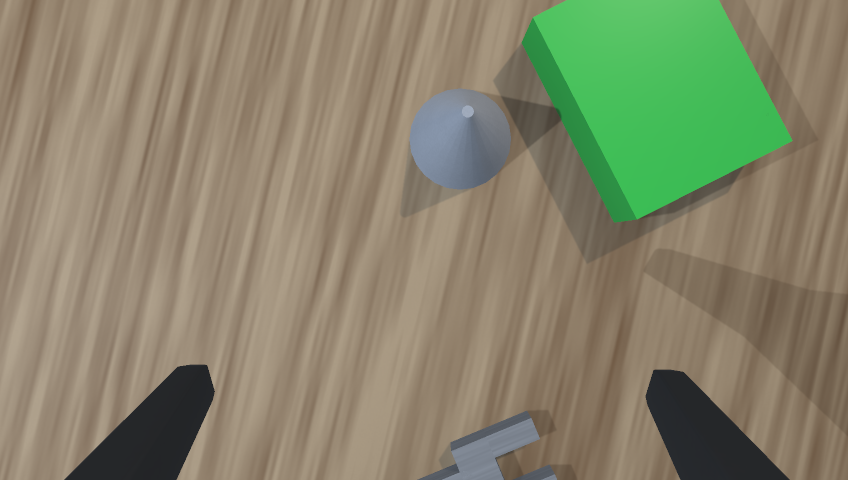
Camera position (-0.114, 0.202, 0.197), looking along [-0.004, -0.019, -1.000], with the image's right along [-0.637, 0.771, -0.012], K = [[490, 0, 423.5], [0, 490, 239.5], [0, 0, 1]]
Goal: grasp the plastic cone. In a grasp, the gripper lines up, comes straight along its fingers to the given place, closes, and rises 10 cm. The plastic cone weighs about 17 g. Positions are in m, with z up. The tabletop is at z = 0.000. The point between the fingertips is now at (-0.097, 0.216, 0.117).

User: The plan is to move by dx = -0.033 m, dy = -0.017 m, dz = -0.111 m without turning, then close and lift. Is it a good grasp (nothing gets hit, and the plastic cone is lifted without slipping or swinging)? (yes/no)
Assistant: no

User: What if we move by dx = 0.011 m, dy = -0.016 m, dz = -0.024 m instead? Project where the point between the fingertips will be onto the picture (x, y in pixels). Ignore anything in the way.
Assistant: (337, 339)
